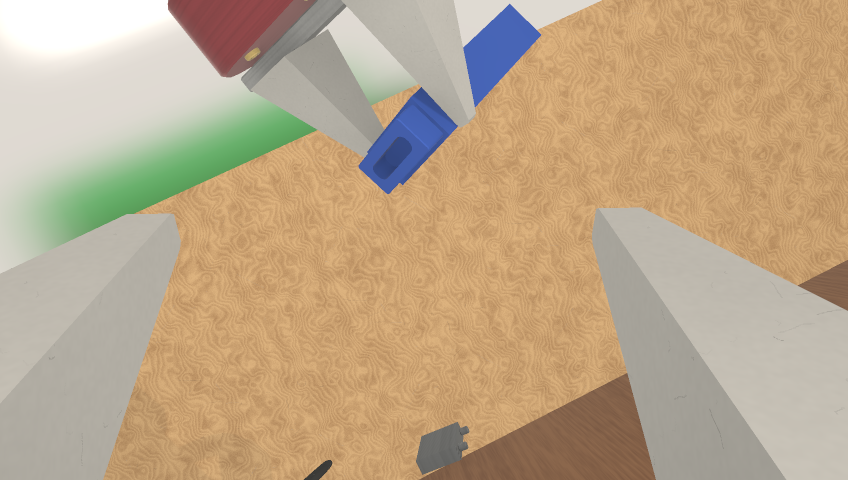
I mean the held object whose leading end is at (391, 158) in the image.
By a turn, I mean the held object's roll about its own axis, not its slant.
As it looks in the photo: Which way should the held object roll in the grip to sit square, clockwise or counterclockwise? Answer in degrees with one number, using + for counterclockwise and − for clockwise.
-12
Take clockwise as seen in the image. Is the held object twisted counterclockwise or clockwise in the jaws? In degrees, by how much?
12° counterclockwise
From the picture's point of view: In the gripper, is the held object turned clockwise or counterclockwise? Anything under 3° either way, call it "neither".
Counterclockwise
